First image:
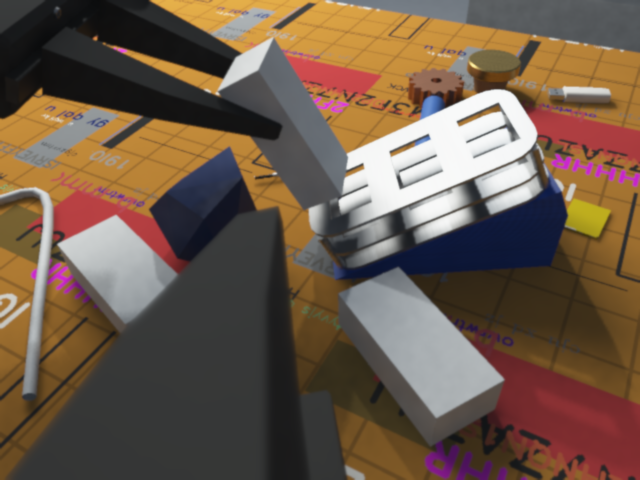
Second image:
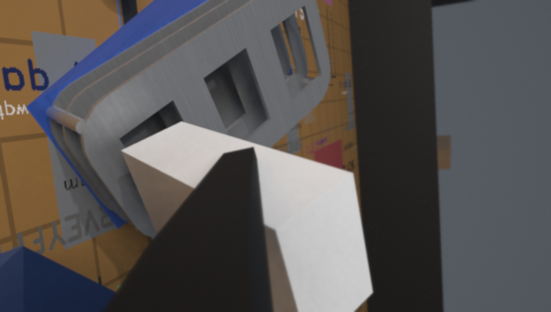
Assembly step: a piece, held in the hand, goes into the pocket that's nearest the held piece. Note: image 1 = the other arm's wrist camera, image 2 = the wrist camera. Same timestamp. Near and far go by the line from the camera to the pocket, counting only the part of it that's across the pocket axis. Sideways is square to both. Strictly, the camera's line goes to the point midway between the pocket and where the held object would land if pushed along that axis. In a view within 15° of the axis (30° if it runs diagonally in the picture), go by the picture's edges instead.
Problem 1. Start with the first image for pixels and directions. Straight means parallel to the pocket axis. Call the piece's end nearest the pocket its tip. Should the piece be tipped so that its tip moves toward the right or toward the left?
Its tip should move toward the left.

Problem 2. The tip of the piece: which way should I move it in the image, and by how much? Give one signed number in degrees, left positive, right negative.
2°

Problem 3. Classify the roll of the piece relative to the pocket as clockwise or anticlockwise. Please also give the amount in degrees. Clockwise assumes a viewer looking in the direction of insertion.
Clockwise, 10°

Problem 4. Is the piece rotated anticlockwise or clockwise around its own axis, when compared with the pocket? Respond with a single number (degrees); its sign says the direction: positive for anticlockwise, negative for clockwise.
-10

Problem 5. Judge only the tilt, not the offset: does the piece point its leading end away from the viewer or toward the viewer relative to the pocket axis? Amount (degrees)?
Toward, 6°

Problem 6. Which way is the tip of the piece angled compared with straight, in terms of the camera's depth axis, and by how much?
Toward the camera, 6°
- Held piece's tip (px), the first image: (326, 183)
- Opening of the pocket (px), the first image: (347, 189)
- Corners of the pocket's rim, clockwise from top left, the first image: (325, 179), (363, 162), (372, 202), (330, 219)
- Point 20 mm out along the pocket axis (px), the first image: (333, 165)
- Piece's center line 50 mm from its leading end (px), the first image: (280, 114)
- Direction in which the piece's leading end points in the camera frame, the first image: [0.51, 0.68, 0.52]
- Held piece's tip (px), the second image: (169, 180)
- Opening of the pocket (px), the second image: (169, 157)
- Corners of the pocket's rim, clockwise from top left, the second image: (119, 138), (172, 100), (209, 173), (165, 211)
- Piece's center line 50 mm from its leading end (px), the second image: (248, 222)
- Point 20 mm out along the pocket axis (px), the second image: (198, 171)
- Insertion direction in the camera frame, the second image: [-0.71, -0.25, 0.65]
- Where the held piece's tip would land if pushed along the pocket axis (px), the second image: (154, 172)
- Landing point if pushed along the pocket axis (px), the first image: (335, 196)
